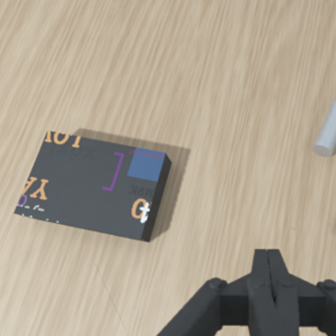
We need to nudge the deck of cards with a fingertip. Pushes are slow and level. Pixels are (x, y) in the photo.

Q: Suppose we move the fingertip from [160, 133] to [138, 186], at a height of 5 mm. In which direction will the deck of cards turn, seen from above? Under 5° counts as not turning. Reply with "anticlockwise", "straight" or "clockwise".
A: clockwise
